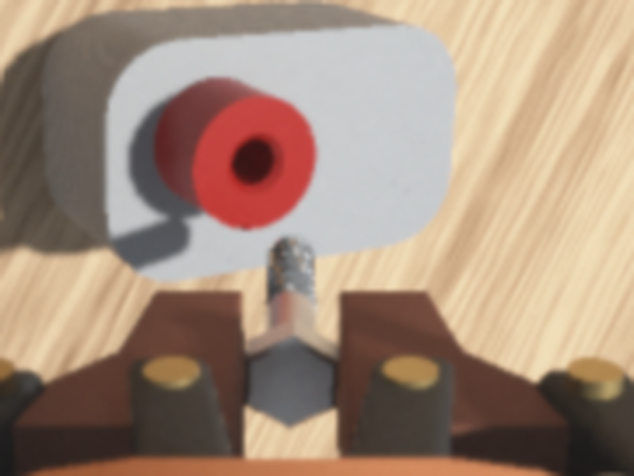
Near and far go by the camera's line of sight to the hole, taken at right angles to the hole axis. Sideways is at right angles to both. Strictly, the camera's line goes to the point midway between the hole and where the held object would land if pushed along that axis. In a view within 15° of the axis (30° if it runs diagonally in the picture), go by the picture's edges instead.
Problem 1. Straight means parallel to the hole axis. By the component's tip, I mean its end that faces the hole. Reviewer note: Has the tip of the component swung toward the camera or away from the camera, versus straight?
The tip has swung 23.9° away from the camera.

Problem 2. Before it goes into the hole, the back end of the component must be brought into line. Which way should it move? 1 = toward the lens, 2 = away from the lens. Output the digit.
2

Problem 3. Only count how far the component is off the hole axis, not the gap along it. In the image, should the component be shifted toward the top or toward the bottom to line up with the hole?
Toward the top

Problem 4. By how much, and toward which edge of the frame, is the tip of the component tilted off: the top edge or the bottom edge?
17.3° toward the top edge

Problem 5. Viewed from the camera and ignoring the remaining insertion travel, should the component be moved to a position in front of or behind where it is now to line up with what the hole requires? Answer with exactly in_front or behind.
in_front
